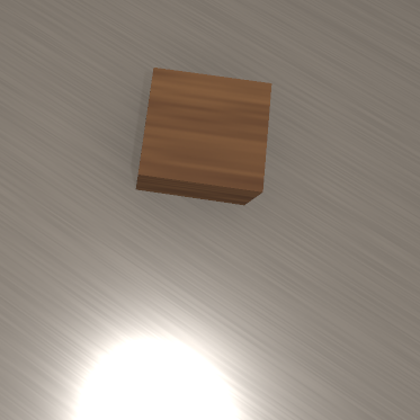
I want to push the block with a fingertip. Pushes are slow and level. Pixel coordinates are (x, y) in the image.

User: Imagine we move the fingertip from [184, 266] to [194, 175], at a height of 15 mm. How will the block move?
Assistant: It slides along with almost no turn.
